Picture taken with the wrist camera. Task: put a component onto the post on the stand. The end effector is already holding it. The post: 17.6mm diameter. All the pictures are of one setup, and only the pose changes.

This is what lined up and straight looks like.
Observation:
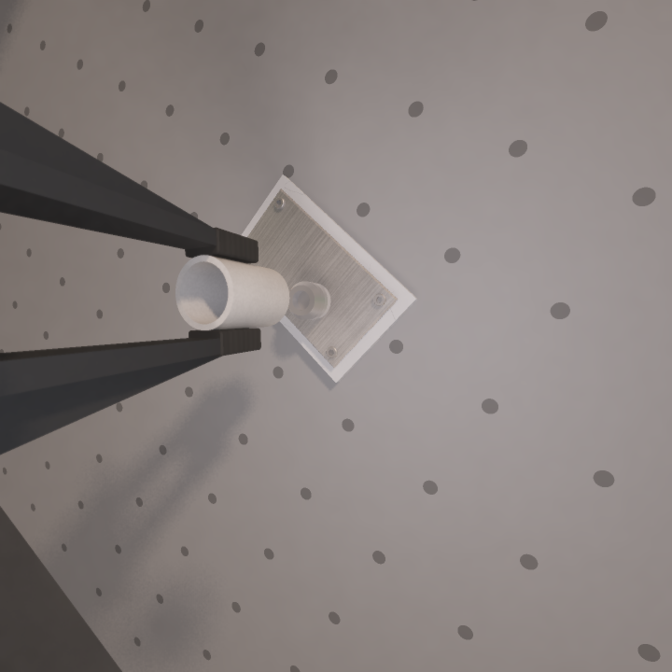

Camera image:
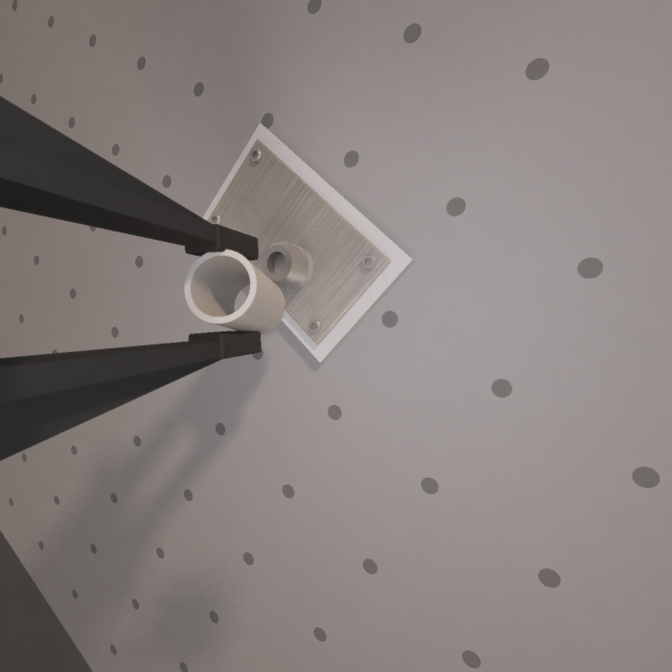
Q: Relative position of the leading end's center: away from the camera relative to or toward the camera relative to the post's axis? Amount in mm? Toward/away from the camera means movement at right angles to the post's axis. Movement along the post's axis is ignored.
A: away, 2.5 mm
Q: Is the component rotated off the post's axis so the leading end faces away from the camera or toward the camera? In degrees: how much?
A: away, 16°
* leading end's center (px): x=257, y=306
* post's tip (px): x=276, y=263

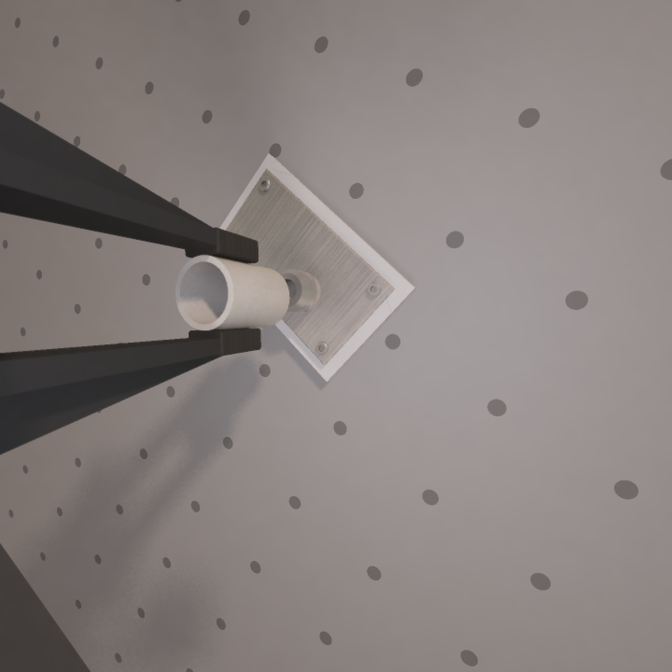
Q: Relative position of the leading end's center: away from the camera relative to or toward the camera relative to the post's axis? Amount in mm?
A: away, 1.5 mm
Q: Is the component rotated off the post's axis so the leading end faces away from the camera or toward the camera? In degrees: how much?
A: 0°
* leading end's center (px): x=264, y=297
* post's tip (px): x=286, y=290

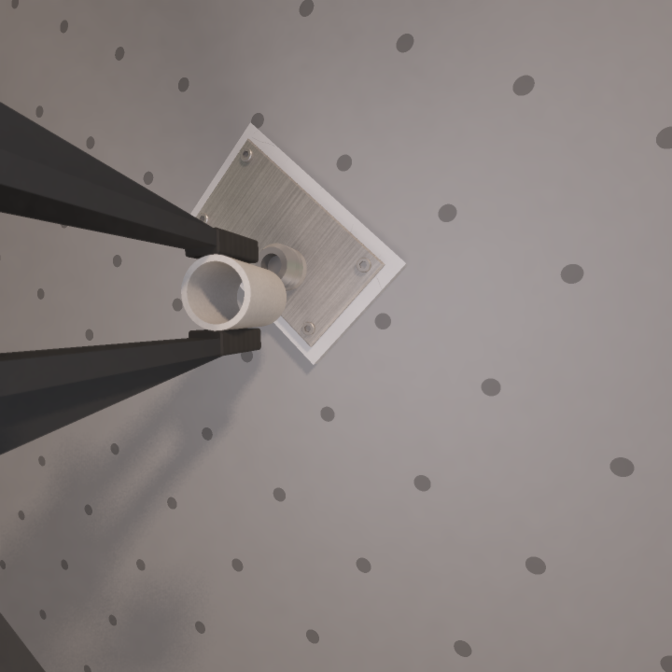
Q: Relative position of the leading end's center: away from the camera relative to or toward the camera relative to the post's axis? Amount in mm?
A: away, 0.9 mm
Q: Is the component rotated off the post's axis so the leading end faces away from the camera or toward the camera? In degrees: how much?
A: away, 8°
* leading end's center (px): x=259, y=297
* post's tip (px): x=270, y=265

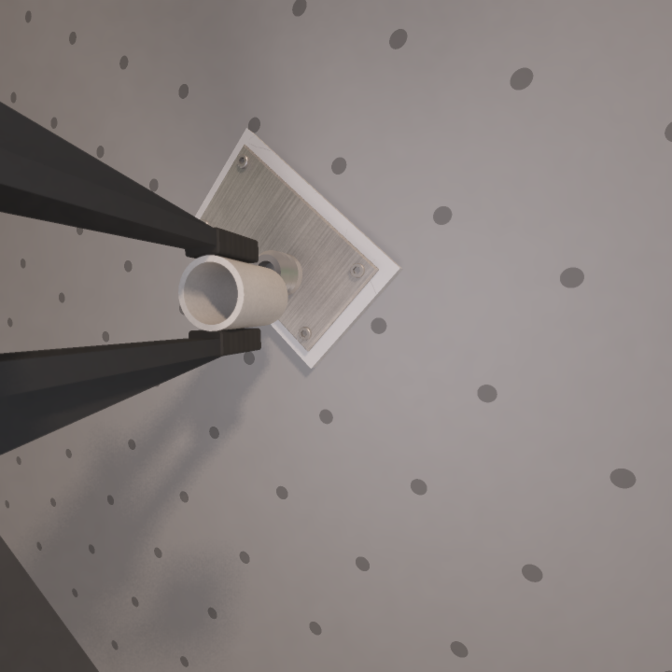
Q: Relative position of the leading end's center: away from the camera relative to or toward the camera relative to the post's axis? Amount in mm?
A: toward, 1.8 mm
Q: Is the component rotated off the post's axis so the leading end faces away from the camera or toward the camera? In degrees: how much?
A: away, 8°
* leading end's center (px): x=261, y=296
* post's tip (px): x=265, y=272

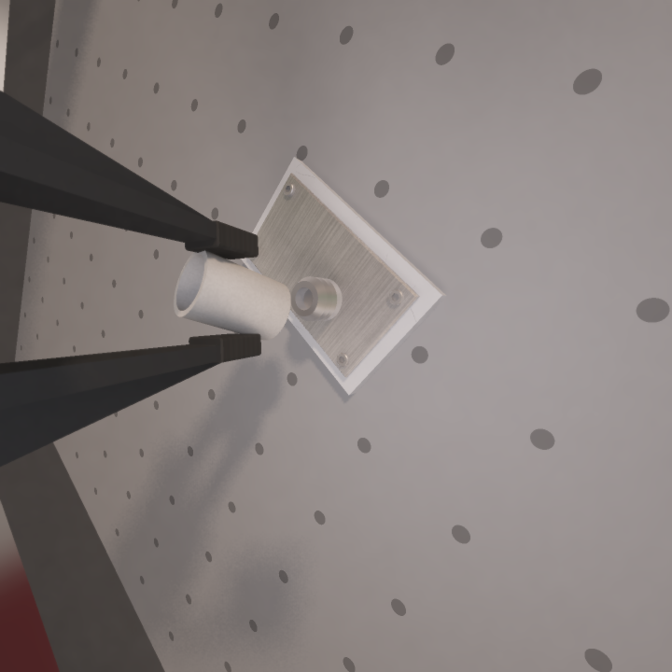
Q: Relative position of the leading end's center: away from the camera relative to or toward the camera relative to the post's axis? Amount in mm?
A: away, 4.3 mm
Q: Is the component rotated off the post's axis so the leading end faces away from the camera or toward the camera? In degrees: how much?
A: toward, 12°
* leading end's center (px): x=272, y=311
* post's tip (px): x=304, y=298
